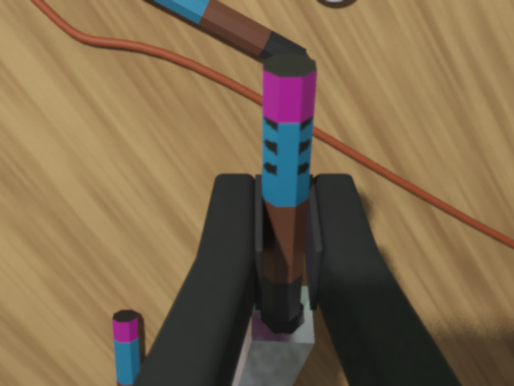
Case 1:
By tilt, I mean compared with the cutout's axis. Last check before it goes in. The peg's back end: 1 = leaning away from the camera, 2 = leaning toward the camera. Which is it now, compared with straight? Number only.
1
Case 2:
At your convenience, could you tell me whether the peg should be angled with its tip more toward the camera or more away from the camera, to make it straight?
Away
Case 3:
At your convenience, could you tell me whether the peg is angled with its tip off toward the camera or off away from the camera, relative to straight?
Toward
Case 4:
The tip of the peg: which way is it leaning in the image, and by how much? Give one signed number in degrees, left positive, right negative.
-11°
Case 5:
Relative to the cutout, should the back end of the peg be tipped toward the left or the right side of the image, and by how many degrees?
Toward the right side, 11 degrees
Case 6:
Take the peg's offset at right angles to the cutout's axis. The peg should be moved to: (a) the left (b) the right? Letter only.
b
